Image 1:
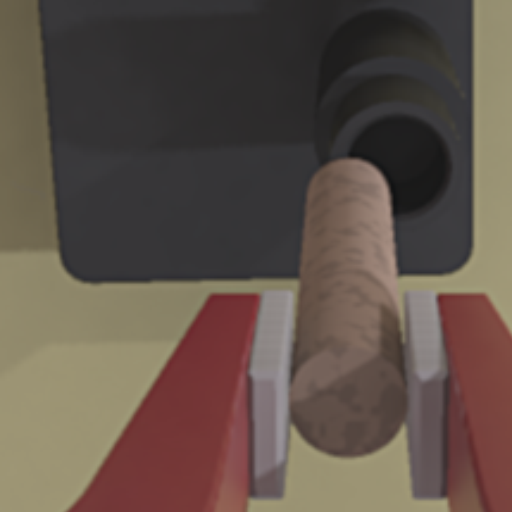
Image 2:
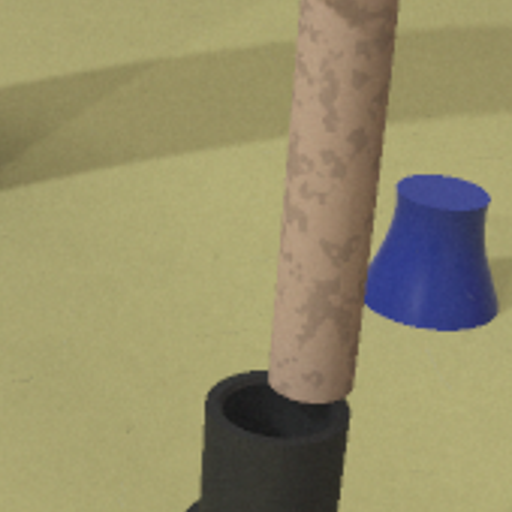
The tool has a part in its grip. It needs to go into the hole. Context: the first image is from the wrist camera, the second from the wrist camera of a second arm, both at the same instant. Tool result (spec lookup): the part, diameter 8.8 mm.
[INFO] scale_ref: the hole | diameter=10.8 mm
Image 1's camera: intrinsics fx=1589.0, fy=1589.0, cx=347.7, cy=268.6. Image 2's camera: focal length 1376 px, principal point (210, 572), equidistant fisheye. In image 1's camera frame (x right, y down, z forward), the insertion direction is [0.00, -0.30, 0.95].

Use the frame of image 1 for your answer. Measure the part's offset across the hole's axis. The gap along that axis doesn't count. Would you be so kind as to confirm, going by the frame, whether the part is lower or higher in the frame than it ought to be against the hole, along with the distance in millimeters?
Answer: Lower, 3.4 mm
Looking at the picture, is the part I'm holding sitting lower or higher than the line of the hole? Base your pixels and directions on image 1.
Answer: lower
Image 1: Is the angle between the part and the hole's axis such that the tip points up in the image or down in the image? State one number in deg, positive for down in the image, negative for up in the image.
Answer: 0
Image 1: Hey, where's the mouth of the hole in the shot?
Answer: (396, 168)
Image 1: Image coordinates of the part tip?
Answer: (348, 198)
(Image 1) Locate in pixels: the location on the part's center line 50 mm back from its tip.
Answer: (348, 367)
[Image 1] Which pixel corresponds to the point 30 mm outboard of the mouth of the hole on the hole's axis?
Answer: (406, 249)
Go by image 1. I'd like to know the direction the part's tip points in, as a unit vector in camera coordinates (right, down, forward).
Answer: [0.00, -0.30, 0.95]
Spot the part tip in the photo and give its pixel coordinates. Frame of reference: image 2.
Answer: (310, 381)
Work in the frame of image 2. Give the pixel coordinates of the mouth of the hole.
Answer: (278, 405)
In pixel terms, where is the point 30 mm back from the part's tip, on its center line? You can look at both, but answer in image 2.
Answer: (340, 101)
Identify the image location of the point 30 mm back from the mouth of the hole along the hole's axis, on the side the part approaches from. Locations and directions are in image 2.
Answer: (304, 117)
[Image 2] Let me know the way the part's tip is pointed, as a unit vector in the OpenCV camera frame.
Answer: [-0.05, 0.79, 0.61]
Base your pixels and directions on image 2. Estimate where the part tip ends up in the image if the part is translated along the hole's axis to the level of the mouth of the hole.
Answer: (310, 382)
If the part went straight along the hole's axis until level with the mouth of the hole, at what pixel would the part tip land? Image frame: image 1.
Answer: (348, 198)
